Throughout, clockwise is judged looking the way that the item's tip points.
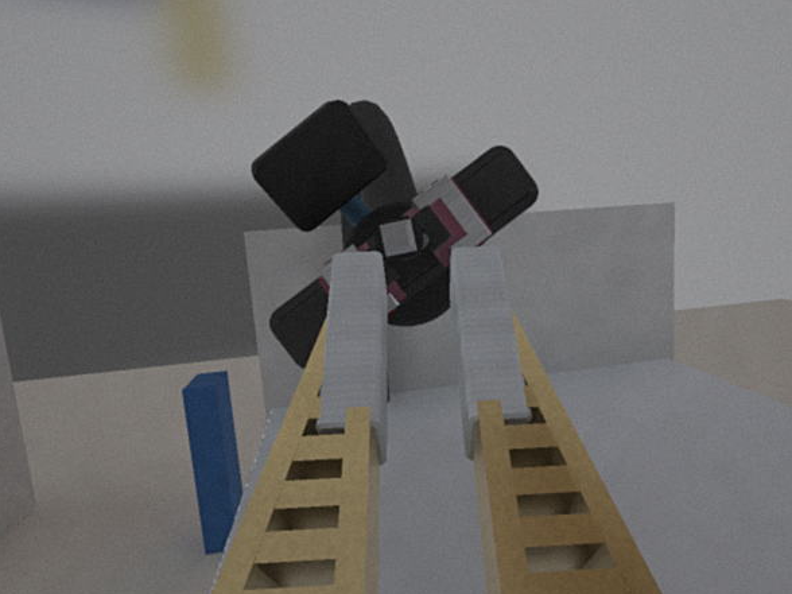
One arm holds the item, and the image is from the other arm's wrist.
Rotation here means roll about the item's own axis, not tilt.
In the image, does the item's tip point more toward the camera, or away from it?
Toward

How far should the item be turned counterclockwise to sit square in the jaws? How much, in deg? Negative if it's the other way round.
-25.1
